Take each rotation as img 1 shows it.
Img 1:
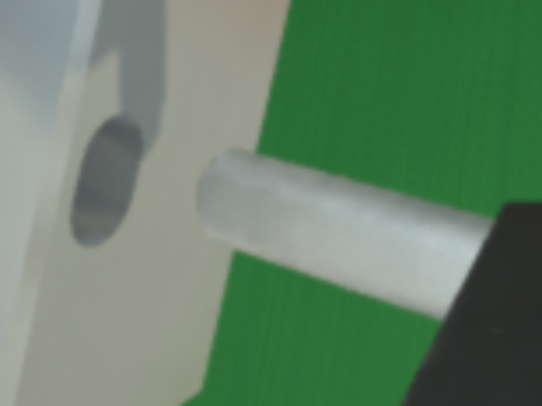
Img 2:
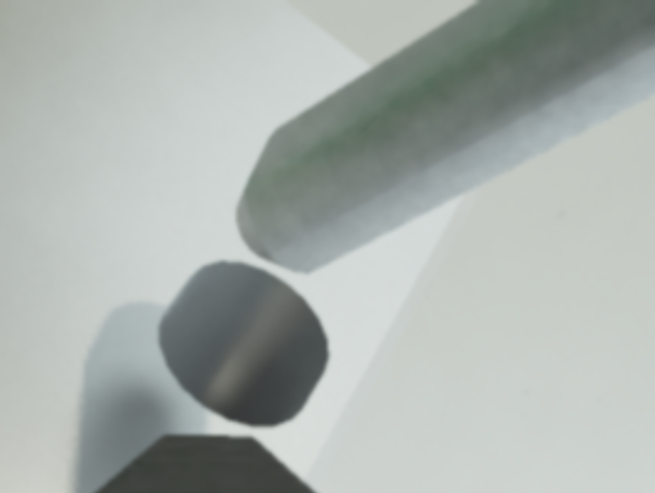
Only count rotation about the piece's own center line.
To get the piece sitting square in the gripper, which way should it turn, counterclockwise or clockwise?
Counterclockwise

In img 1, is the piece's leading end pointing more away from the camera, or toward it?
Away
